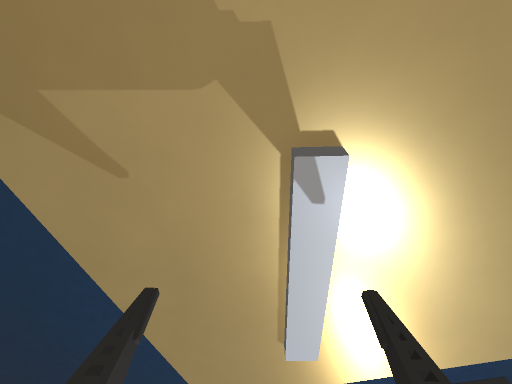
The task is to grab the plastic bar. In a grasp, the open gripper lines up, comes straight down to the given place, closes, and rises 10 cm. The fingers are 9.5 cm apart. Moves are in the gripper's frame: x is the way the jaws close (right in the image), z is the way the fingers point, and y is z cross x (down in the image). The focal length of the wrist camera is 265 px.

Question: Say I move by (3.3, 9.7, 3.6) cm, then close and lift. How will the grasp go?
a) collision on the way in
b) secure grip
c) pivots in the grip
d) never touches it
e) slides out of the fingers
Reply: d

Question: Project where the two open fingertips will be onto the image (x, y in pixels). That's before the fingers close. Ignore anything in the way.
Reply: (240, 339) and (364, 341)

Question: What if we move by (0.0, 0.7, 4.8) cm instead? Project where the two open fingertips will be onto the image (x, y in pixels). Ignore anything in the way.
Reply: (186, 236) and (334, 238)

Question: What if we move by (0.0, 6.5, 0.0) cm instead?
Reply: (179, 365) and (340, 367)

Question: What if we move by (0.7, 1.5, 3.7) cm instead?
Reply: (194, 259) and (348, 260)

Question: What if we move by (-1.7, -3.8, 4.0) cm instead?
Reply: (139, 179) and (317, 180)
